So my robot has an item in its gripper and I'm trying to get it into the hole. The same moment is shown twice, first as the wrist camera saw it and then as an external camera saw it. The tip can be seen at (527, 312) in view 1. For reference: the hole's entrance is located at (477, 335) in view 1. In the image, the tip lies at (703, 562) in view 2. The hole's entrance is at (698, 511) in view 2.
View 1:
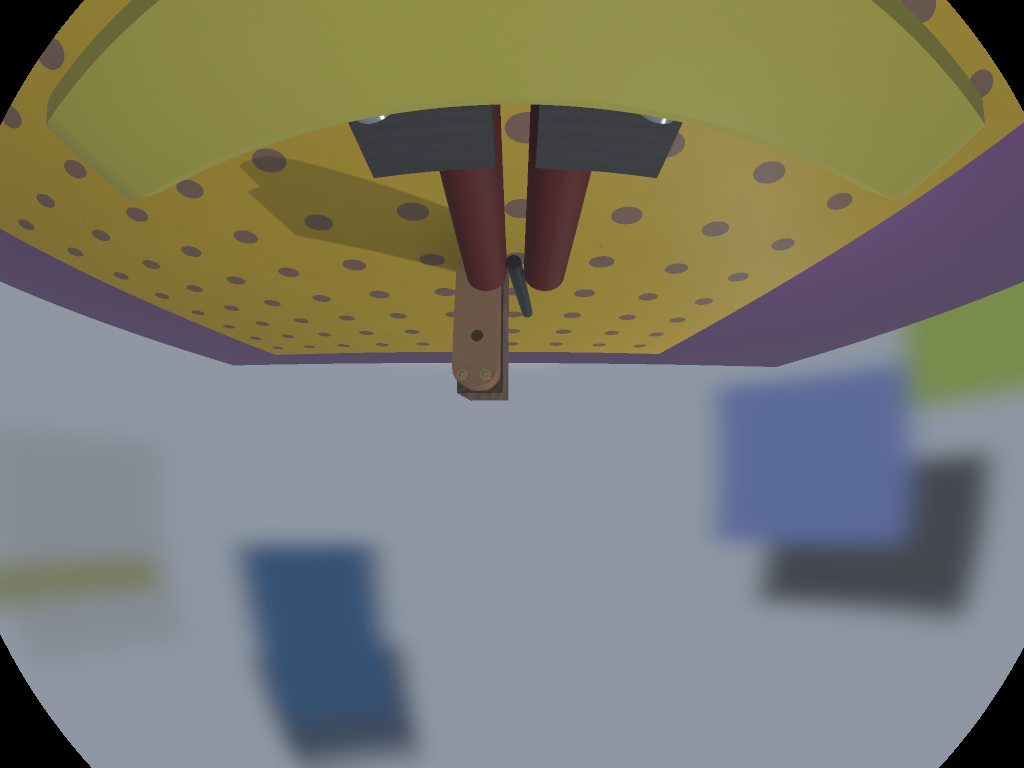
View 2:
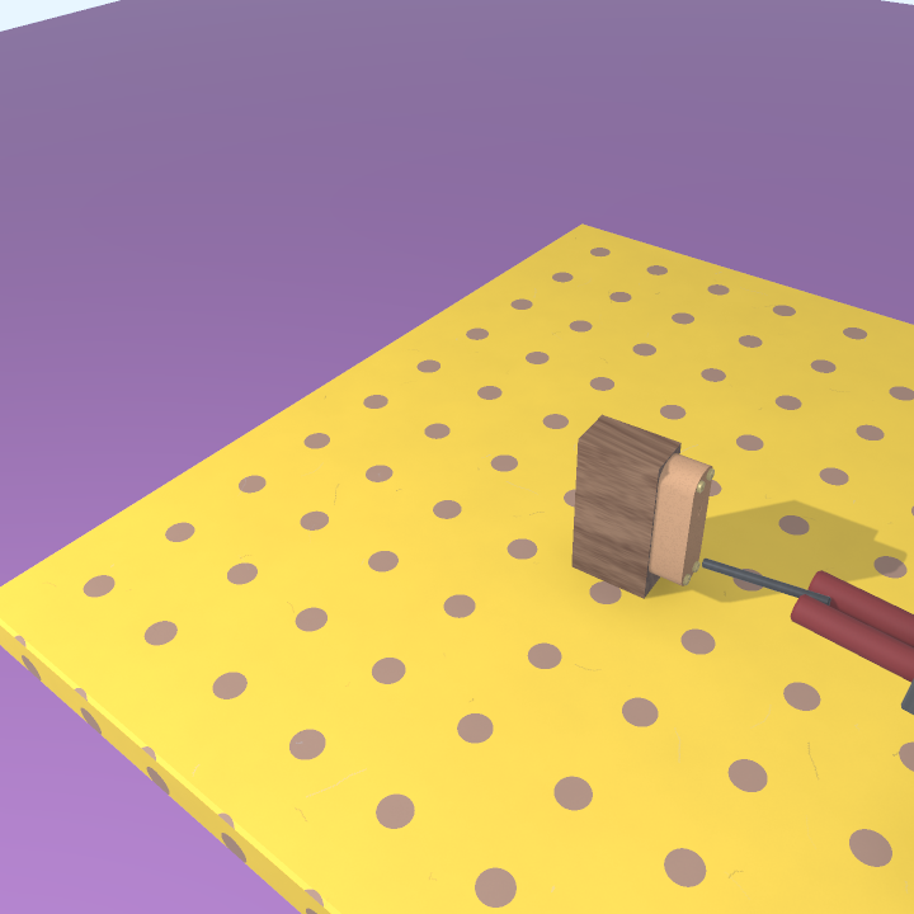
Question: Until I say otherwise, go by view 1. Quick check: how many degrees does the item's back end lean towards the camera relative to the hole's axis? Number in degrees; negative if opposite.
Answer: 3
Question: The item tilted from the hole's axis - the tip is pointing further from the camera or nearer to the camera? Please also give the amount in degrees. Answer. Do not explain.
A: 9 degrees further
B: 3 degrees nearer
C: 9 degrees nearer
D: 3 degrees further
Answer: D
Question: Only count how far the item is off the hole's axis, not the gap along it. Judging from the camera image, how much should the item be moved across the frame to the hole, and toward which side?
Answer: 25 mm toward the left
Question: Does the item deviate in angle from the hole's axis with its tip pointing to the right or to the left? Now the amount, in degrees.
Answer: 4 degrees right
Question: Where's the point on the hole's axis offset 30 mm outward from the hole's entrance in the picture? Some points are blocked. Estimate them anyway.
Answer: (465, 315)
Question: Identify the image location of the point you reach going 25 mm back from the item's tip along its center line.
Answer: (522, 295)
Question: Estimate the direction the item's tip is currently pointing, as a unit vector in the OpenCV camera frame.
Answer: [0.11, 0.08, 0.99]
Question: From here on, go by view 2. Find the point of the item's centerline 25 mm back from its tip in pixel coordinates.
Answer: (756, 579)
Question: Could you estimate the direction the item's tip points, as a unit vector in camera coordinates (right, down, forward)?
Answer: [-0.84, -0.25, 0.48]
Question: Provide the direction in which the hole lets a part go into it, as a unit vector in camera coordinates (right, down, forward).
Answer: [-0.82, -0.33, 0.47]
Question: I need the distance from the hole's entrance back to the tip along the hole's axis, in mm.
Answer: 14
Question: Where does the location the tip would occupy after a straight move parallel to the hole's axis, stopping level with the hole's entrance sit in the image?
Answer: (674, 550)
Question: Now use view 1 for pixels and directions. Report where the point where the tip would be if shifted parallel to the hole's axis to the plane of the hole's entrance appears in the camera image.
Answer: (527, 322)
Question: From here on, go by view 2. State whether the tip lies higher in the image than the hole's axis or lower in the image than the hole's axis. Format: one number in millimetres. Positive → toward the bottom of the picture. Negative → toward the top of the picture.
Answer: 21
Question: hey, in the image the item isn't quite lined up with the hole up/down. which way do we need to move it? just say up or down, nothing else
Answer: up
